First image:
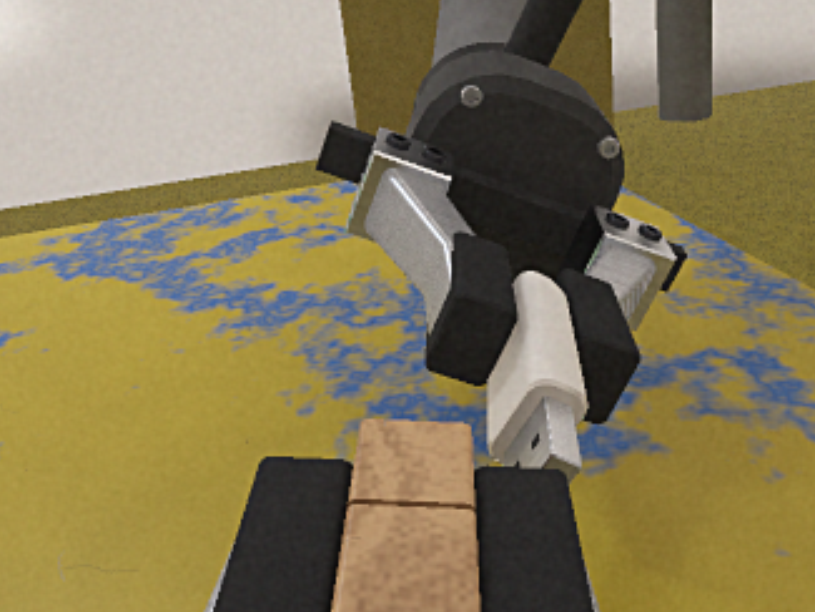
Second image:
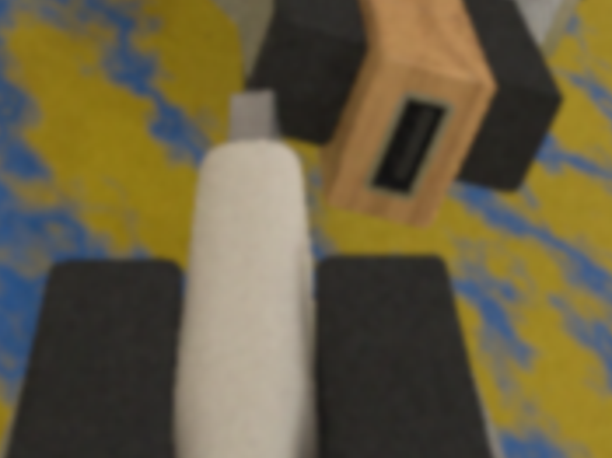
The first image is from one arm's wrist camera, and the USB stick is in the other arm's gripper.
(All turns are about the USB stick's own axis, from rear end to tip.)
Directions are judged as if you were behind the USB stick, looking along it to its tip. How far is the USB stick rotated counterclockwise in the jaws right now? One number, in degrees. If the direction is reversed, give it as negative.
+6
